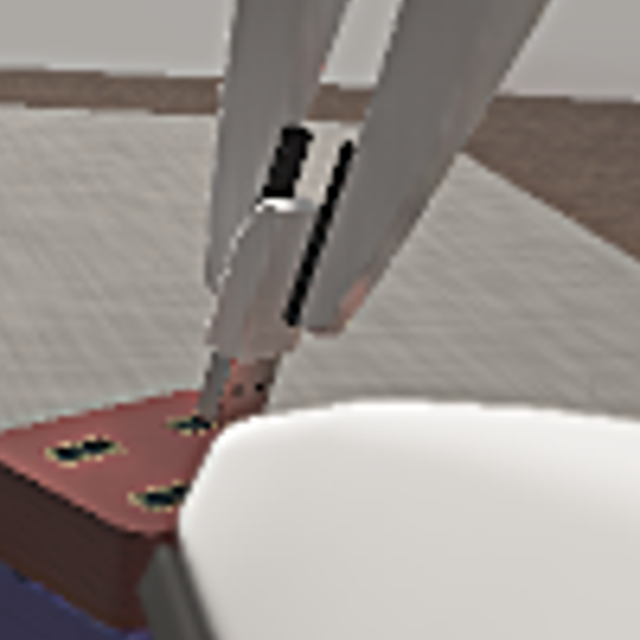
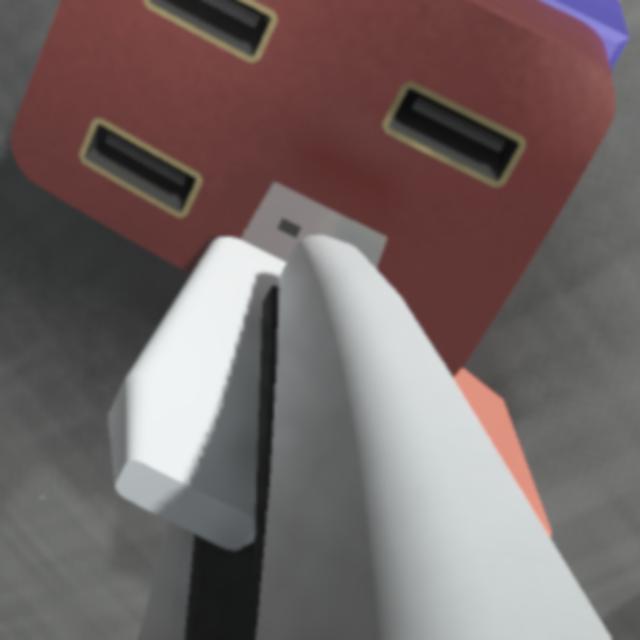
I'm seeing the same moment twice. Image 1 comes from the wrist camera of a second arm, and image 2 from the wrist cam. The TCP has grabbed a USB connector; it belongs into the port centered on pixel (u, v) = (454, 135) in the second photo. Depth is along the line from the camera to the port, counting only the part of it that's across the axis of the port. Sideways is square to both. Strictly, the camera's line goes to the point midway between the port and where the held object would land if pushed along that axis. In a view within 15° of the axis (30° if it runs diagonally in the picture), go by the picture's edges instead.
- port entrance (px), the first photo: (202, 422)
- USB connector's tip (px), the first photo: (228, 414)
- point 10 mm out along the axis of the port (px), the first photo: (210, 366)
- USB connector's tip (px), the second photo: (322, 225)
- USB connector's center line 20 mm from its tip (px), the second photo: (259, 357)
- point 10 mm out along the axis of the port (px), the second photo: (442, 171)
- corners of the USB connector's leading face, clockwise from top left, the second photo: (273, 179), (388, 236), (369, 269), (257, 213)
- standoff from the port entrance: 0.70 cm
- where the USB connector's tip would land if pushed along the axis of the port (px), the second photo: (337, 197)
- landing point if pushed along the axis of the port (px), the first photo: (222, 454)
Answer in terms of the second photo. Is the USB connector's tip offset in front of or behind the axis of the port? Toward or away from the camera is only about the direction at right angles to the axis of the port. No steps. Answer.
behind
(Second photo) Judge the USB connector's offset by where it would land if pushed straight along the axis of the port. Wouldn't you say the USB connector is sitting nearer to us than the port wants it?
No
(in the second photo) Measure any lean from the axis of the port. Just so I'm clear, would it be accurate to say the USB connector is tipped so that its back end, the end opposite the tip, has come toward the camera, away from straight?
No
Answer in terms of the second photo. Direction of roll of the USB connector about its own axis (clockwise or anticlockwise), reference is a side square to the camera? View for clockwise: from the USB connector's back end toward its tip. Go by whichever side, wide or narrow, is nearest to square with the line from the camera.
clockwise
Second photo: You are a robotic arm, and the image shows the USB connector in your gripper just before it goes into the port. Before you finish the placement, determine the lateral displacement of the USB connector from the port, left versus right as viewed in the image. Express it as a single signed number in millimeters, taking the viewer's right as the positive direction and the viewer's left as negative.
-8.1 mm
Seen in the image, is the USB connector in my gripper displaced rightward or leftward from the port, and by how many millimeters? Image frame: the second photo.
Leftward, 8.1 mm
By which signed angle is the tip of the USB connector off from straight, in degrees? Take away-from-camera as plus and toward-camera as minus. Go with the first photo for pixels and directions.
+4°
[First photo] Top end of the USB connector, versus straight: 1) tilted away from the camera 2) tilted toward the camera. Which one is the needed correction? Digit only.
1
